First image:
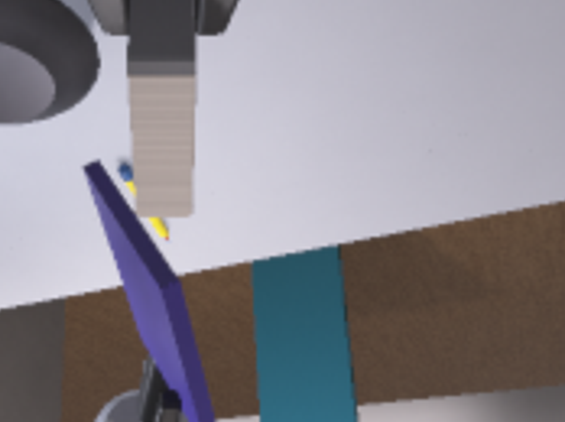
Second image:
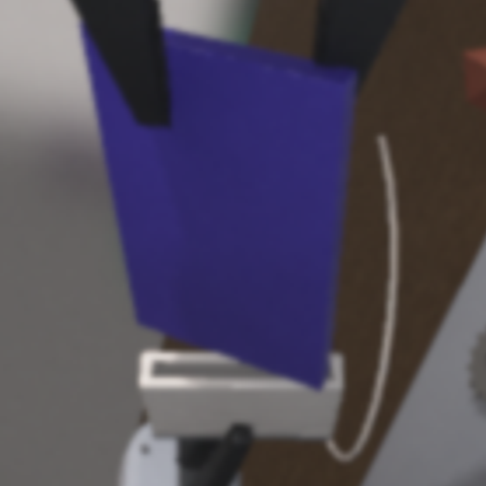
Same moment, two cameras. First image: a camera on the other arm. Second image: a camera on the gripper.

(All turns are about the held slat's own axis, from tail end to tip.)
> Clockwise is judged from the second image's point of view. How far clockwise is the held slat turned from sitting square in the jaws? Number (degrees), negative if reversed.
+26

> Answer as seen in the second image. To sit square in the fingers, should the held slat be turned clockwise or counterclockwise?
Counterclockwise

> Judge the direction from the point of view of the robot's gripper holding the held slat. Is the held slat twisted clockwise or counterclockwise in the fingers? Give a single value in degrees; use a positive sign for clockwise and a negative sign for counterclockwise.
+26

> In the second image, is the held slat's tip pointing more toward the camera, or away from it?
Away

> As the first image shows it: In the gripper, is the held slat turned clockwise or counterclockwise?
Counterclockwise
